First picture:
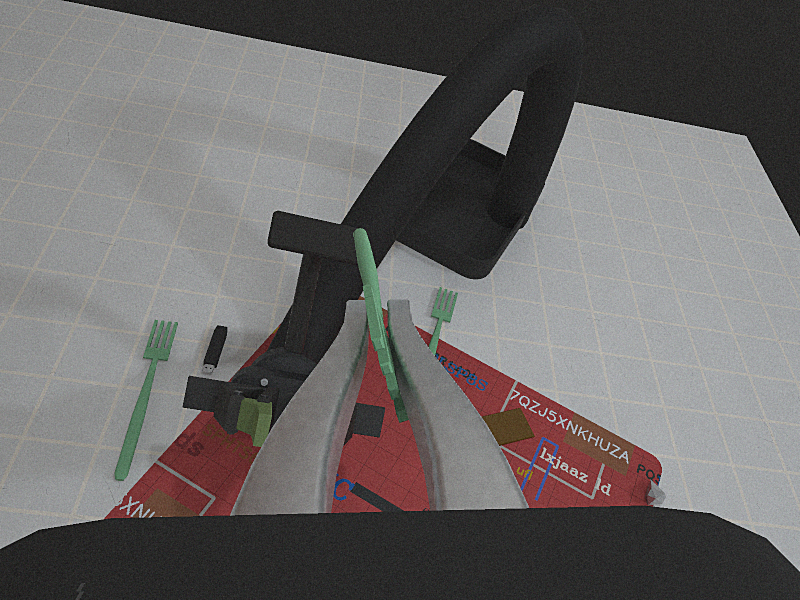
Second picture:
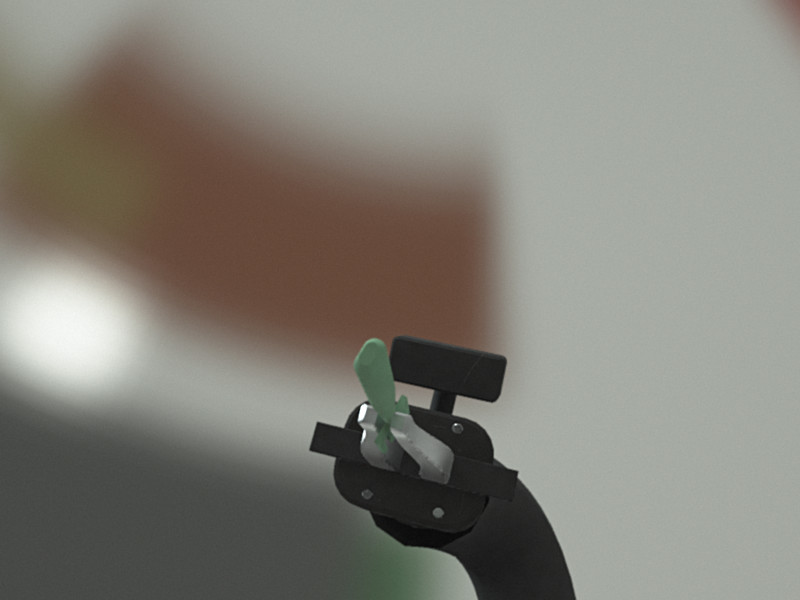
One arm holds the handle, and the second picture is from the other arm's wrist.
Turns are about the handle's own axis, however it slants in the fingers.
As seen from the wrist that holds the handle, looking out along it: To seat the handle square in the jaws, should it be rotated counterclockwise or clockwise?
clockwise
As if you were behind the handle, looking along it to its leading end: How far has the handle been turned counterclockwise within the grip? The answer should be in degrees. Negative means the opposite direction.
17
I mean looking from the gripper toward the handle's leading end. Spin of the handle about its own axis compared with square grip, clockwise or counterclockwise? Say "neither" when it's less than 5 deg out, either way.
counterclockwise
